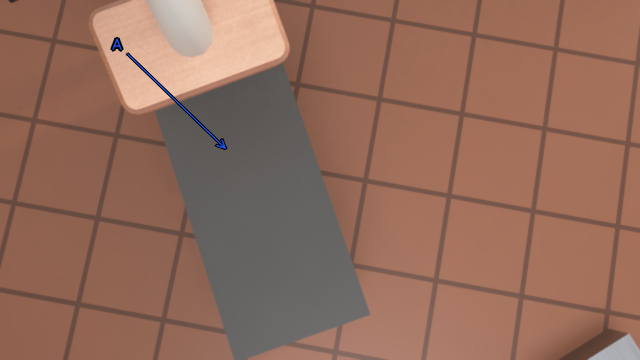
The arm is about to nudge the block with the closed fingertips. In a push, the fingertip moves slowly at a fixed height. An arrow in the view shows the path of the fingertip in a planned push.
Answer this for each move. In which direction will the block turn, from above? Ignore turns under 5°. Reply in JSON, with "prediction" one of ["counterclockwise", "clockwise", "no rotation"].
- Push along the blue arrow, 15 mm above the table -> {"prediction": "clockwise"}
